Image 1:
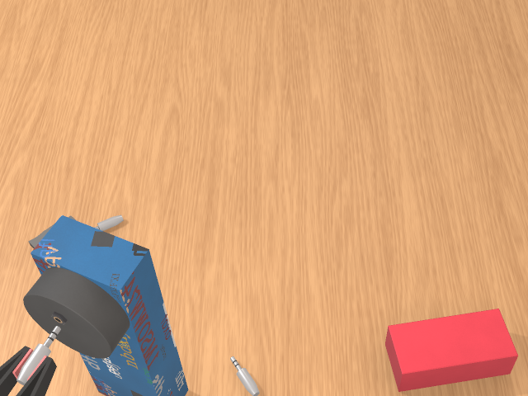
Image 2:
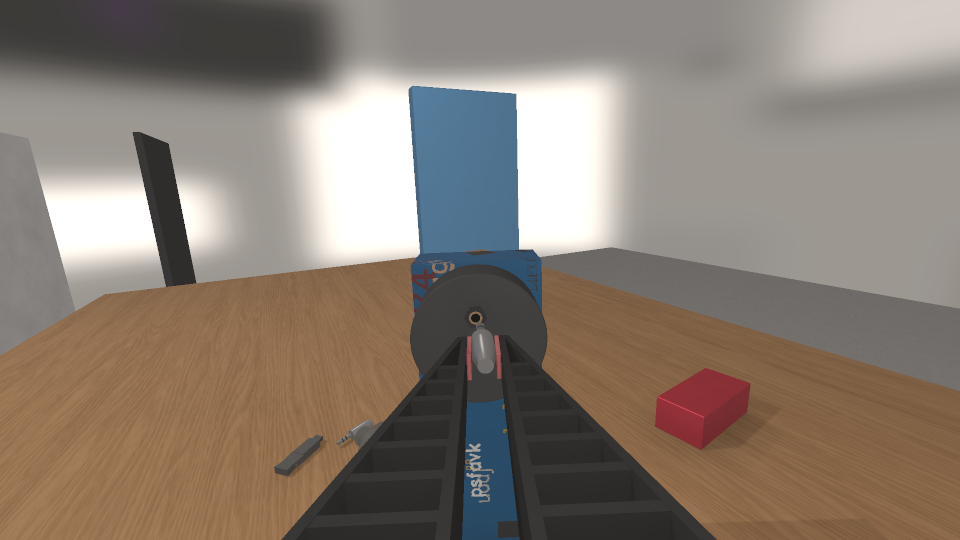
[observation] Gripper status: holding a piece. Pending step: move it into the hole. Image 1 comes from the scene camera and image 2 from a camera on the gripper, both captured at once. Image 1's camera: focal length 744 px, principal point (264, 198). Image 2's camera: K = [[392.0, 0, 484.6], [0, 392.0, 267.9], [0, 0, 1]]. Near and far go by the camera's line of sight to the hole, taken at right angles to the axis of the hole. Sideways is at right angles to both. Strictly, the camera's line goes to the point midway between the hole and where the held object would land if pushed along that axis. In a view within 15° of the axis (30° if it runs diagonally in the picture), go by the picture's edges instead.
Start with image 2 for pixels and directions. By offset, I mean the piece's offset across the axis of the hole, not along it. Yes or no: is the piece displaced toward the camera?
No

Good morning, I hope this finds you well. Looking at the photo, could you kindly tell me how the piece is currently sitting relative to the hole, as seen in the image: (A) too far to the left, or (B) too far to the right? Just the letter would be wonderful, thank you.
B

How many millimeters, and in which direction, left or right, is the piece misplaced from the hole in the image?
1.8 mm, right

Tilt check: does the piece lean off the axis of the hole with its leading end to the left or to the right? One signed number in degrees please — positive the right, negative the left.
-2

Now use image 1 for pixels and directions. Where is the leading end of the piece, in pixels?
(58, 327)

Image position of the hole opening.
(57, 319)

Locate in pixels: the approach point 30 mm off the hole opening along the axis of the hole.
(24, 364)

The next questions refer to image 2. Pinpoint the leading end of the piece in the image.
(480, 326)

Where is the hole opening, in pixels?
(475, 318)

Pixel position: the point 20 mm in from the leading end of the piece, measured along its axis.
(482, 345)

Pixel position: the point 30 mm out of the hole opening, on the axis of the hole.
(475, 347)

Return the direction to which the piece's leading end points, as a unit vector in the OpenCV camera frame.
[-0.06, -0.22, 0.97]

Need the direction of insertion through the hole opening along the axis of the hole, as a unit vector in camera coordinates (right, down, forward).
[-0.02, -0.21, 0.98]

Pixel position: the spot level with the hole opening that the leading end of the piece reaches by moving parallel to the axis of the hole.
(480, 323)

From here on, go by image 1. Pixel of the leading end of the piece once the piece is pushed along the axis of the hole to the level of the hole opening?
(61, 323)
